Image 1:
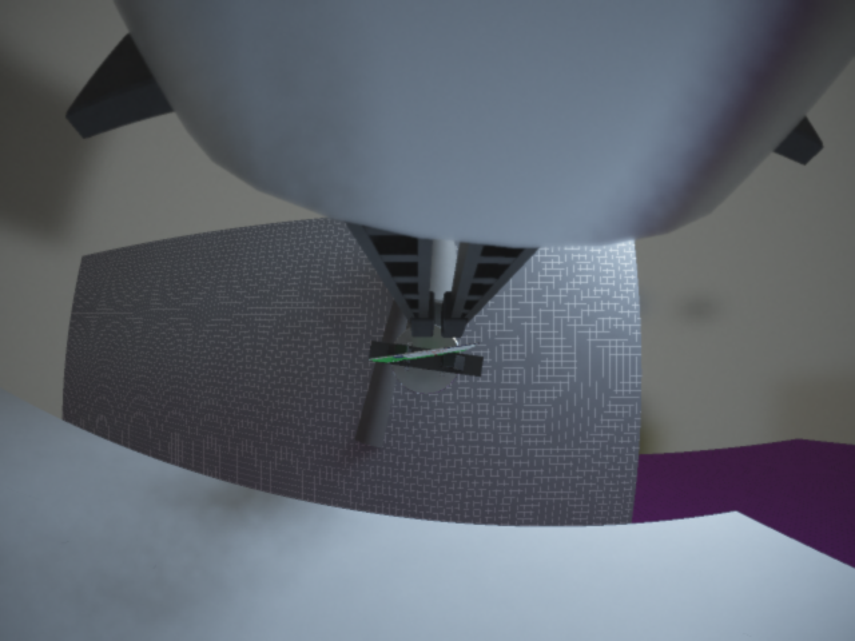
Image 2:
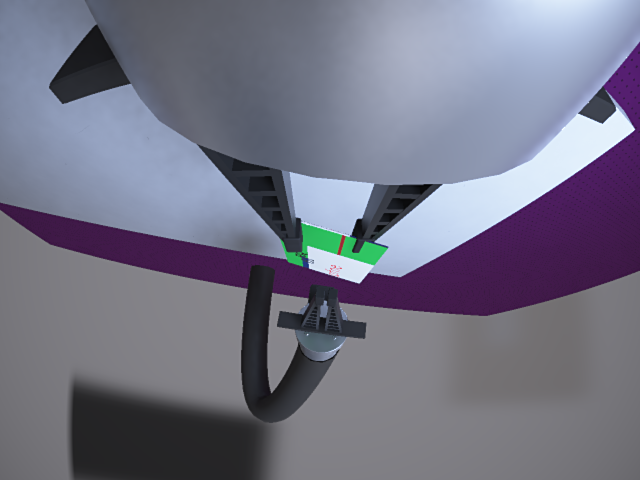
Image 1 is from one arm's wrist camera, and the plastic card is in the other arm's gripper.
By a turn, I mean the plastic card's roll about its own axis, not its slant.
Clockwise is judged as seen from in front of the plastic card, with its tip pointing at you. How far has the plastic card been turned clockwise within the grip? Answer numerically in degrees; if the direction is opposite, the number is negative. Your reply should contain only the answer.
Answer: -17

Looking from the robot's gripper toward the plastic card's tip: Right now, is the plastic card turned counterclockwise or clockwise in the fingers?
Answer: Clockwise

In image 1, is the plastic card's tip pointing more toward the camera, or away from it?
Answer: Toward
